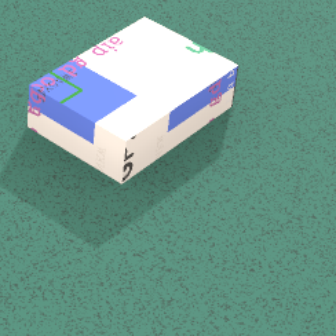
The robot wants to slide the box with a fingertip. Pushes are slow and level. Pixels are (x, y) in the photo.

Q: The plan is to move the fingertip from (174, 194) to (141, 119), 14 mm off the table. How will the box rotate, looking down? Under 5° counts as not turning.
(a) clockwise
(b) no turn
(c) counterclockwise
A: a
